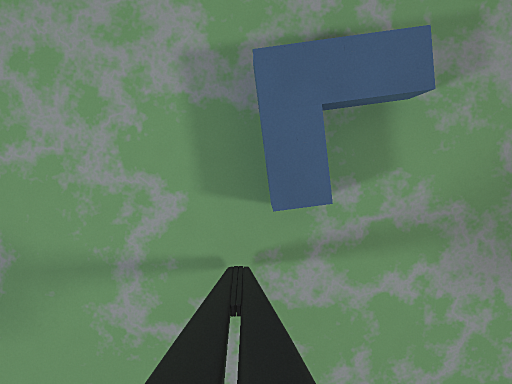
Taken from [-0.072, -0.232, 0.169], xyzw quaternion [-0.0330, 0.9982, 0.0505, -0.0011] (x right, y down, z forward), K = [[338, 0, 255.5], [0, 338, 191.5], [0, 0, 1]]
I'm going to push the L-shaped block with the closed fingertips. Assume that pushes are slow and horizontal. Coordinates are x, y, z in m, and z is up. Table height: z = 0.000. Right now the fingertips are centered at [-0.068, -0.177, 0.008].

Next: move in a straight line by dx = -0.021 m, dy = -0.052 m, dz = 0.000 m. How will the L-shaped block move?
It slides along with almost no turn.
